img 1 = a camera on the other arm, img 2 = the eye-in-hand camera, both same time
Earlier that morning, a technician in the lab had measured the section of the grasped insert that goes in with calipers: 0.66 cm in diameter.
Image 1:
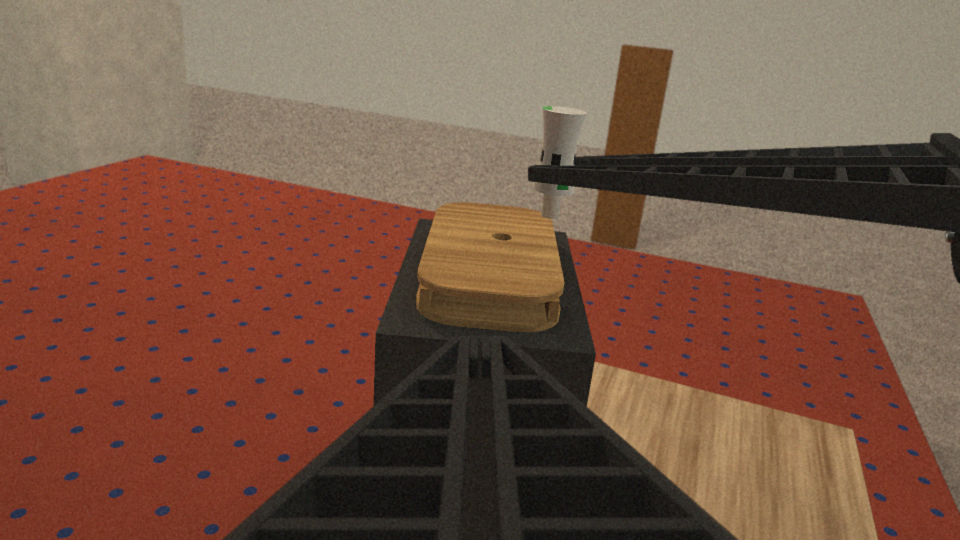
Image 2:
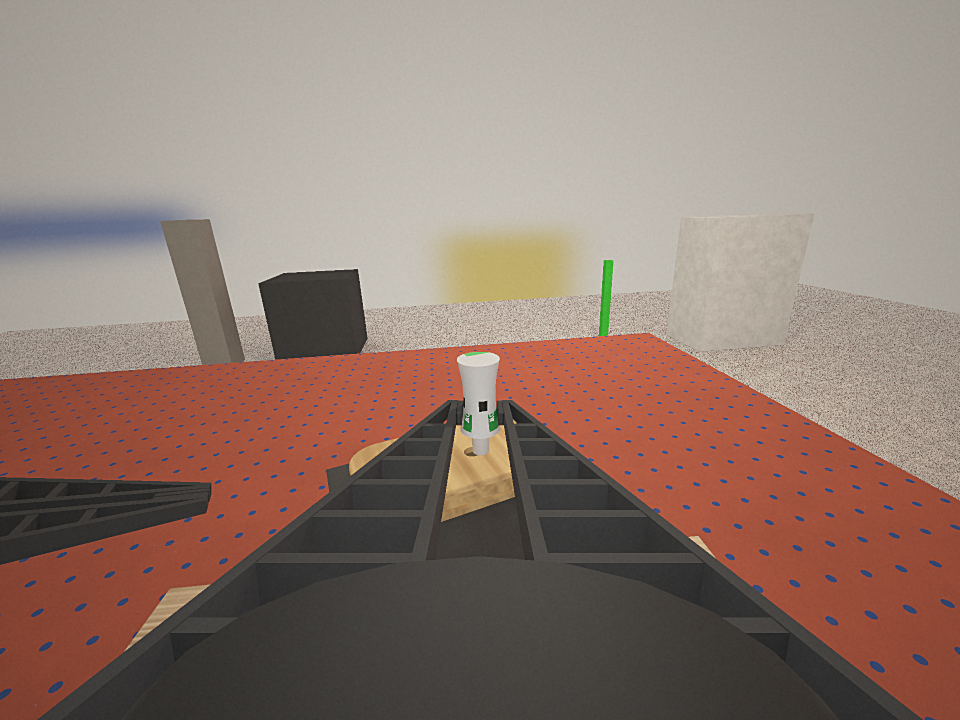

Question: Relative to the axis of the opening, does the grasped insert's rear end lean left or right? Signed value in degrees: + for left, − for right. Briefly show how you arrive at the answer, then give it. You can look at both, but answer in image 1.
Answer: Leading end at [549, 216]
30 mm back along its center line: [561, 132]
If it were straight, that would be at [560, 132]
The difference has a component of 0.7 px right
At about 2.94 px/mm, that's 0.7 / 2.94 = 0.2 mm
Its rear end leans asin(0.2 / 30) = 0° that way
Final answer: 0
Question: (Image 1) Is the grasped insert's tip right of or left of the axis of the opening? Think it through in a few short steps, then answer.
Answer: Leading end at [549, 216], opening at [501, 236]
Gap along the axis ≈ 10.5 mm
Pushed straight in, it lands at [546, 243]
Its miss has a component of 44.6 px right
Scale that way ≈ 2.73 px/mm
Offset = 44.6 / 2.73 = 16.3 mm
Final answer: Right
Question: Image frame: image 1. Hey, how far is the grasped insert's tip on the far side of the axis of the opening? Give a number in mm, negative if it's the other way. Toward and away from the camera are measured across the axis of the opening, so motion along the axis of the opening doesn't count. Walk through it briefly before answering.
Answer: Image 1: leading end at [549, 216], opening at [501, 236]
Image 2: leading end at [481, 450], opening at [472, 451]
Let g be the gap along the axis, d the offset away from image 1's camera, and s the offset to the right in image 1
s ≈ 16.3 mm
In image 1 it looks 9.1 mm out along the axis: 0.94 g + 0.34 d - 0.01 s = 9.1
In image 2 it looks 3.3 mm across the axis (right is positive): 0.95 d + 0.31 s = 3.3
Solving: g = 10.5 mm, d = -1.8 mm
Final answer: -1.8
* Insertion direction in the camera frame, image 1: [-0.09, 0.92, 0.39]
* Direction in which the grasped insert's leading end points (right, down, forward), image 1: [-0.09, 0.92, 0.38]
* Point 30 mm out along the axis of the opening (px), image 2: [469, 387]
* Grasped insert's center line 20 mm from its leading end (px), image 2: [479, 403]
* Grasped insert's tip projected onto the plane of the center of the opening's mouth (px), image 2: [482, 473]
